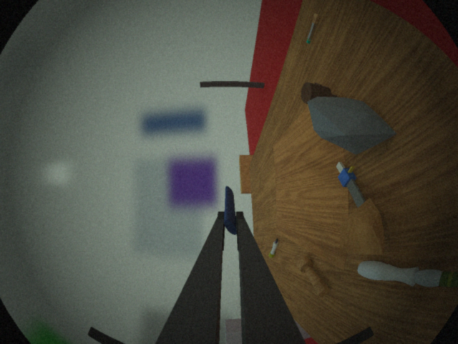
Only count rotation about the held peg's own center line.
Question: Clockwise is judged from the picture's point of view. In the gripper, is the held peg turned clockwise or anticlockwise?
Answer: anticlockwise
